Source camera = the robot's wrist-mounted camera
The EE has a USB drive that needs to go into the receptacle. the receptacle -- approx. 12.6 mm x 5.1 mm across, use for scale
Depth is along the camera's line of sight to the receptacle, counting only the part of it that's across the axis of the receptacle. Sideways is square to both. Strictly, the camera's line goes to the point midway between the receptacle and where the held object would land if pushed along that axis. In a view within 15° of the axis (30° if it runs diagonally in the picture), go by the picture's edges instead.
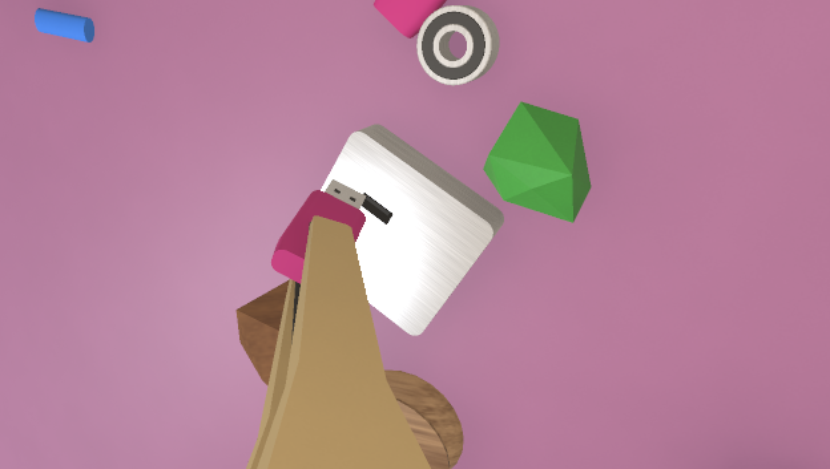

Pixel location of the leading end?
[347, 192]
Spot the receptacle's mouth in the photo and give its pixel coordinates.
[375, 208]
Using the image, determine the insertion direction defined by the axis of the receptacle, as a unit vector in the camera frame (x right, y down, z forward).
[0.43, -0.27, 0.86]
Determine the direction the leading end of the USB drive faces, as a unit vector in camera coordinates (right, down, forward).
[0.23, -0.45, 0.86]
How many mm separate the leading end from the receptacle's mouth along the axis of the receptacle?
13.5 mm
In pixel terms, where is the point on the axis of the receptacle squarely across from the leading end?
[357, 220]
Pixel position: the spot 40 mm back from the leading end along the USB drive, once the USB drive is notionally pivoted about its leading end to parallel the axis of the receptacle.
[275, 233]
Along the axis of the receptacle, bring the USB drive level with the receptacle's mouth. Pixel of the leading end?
[365, 181]
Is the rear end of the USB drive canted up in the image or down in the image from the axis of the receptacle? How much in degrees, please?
down, 15°
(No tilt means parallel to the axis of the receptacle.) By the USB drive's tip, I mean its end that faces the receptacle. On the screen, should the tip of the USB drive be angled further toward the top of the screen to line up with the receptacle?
No
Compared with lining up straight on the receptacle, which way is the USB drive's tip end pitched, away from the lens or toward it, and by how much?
Away from the lens, 4°
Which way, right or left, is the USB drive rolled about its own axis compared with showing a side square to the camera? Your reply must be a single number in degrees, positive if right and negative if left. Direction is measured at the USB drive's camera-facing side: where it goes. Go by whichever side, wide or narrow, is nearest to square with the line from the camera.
-3
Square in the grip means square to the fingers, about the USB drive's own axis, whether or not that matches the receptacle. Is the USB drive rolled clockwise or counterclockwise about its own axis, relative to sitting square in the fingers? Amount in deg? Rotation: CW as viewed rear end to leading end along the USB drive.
0°
